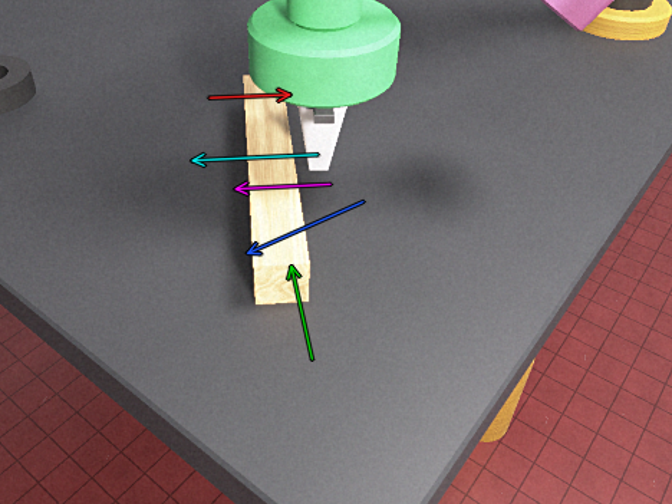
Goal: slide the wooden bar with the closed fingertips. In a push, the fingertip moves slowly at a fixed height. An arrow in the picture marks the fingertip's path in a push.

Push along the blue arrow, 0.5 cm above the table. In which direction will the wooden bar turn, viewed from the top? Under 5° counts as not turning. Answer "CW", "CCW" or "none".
CW
